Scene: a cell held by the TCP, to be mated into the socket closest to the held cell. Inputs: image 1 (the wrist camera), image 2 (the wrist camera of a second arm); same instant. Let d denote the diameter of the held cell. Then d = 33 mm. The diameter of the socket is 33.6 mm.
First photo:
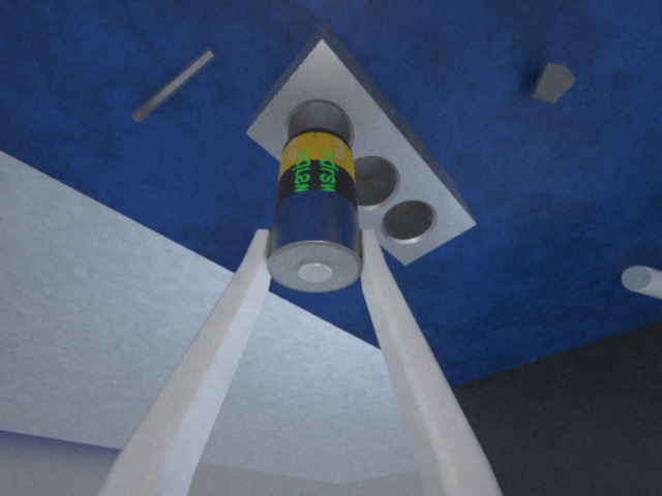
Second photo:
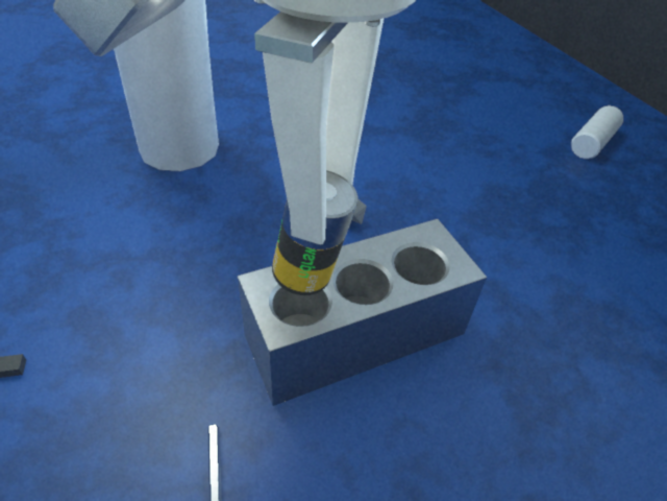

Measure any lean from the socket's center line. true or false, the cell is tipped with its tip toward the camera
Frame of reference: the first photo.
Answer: true
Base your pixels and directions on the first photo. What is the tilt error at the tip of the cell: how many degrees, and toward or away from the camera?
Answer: 10° toward the camera
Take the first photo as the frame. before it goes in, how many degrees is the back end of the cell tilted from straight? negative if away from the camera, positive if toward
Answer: -10°
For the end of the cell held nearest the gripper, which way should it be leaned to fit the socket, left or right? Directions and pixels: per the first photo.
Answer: left
